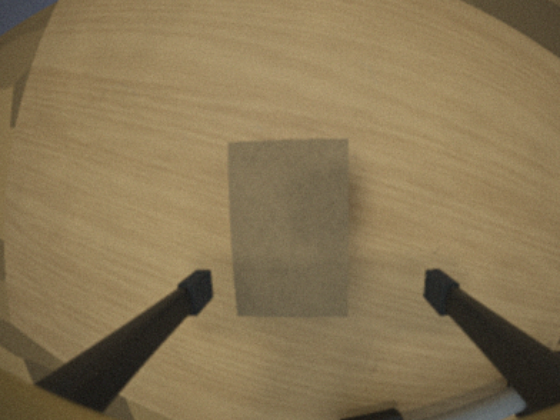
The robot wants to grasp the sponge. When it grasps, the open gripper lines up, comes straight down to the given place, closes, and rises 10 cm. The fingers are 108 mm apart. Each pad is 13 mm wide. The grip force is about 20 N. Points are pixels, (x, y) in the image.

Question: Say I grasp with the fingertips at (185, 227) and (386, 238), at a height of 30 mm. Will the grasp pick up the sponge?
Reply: No.
